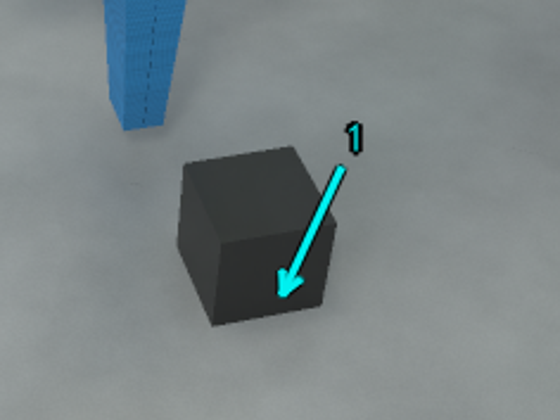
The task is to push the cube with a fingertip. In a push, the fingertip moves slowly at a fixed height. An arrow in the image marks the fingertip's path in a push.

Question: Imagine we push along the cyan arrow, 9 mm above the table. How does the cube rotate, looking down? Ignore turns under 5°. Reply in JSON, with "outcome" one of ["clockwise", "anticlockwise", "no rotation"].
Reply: {"outcome": "clockwise"}
